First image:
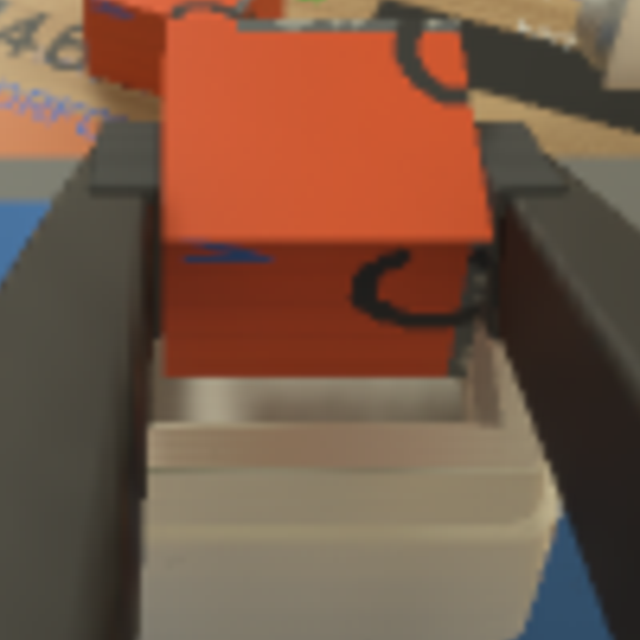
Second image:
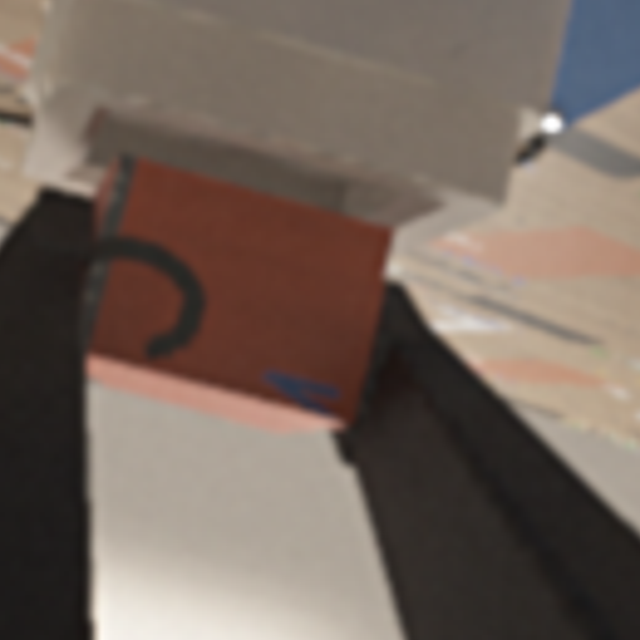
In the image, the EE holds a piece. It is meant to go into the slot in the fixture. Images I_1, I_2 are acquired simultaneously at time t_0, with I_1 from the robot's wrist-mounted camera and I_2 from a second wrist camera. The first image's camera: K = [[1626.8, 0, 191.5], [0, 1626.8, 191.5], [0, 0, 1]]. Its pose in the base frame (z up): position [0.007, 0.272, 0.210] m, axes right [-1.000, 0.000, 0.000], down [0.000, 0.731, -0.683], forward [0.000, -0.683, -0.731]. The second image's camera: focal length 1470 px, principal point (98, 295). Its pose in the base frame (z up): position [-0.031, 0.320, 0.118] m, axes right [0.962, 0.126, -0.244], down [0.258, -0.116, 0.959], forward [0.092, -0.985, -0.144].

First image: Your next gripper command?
It's lined up and straight, so slide it straight in.
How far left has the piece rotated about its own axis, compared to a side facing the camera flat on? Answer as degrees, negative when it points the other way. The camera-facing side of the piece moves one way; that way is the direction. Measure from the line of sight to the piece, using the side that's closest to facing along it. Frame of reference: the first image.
-6
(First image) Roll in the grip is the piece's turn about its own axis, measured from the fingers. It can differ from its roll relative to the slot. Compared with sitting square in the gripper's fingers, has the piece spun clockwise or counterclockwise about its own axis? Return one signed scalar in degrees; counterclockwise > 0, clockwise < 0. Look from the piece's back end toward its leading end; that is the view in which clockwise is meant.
0
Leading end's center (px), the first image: (307, 264)
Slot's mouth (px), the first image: (306, 283)
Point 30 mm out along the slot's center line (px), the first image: (323, 69)
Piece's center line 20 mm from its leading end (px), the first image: (318, 125)
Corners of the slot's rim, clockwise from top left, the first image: (153, 171), (445, 171), (480, 411), (147, 411)
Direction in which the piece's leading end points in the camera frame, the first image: [0.00, 0.68, 0.73]
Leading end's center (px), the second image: (228, 215)
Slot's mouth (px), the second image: (235, 189)
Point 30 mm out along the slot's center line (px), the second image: (170, 457)
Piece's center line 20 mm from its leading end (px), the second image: (185, 393)
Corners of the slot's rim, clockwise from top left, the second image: (113, 115), (424, 202), (332, 249), (76, 179)
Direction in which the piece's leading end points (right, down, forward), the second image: [0.24, -0.96, 0.14]
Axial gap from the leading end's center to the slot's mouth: 2.9 mm
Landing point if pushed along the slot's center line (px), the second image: (235, 189)
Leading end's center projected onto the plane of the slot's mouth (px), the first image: (306, 283)
